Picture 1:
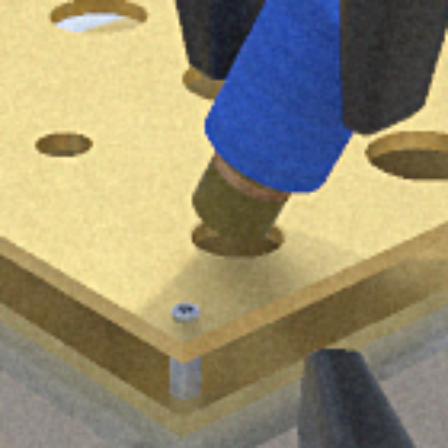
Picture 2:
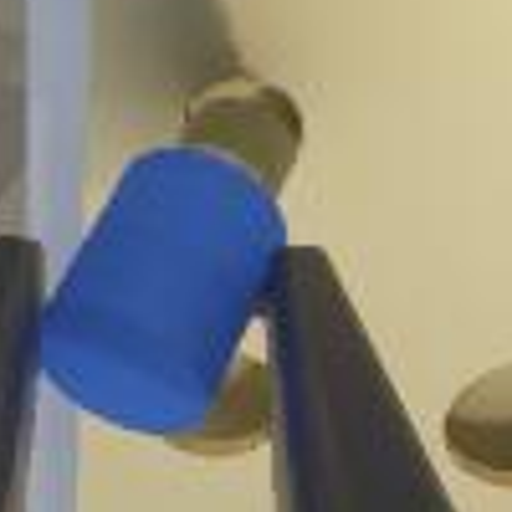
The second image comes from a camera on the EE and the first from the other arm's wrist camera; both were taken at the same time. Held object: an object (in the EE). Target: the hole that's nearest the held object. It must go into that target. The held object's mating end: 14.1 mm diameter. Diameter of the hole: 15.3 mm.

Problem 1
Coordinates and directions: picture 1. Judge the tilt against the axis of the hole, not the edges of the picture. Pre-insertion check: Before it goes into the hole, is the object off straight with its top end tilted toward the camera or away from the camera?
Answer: Its top end is tilted 5° toward the camera.

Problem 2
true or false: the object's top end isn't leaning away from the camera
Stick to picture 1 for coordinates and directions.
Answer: true

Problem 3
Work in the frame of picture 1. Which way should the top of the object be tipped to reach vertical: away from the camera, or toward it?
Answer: away

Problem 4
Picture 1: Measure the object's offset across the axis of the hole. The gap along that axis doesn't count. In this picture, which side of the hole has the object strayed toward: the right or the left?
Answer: It has strayed toward the left.

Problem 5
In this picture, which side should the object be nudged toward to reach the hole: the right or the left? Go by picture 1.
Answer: It should be nudged toward the right.

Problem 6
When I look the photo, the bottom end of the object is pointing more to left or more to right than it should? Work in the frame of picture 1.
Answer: left

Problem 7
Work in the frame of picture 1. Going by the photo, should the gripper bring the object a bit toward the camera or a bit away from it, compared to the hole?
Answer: A bit away from the camera, 1.4 mm.
